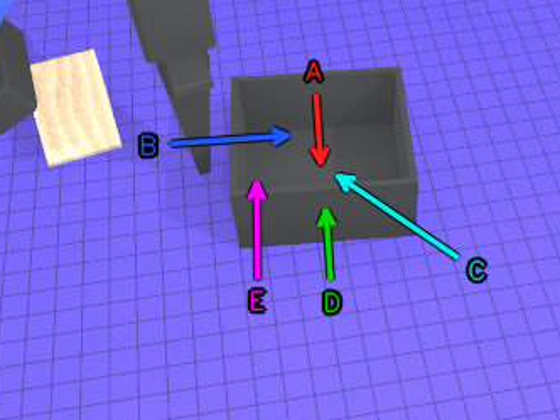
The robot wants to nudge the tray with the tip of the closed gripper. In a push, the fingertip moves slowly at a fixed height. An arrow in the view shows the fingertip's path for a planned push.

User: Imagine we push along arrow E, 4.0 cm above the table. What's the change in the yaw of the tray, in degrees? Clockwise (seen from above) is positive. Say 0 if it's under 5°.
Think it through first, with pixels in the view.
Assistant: The push goes from (257, 277) to (256, 183).
In the view, it goes mostly up.
The center of mass is at (322, 161). Projected to the push's height, it's at (320, 140).
The push's line passes left of the center of mass.
Pushing up, left of the center of mass, turns it clockwise.
Answer: 14
